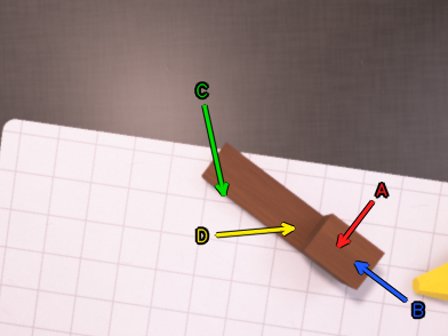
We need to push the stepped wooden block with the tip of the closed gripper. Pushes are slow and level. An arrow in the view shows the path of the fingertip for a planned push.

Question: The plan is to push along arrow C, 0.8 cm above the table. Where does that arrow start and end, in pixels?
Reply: From [204, 106] to [223, 194]

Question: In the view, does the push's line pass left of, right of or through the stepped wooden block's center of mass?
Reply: Left of it

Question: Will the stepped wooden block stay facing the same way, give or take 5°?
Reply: No
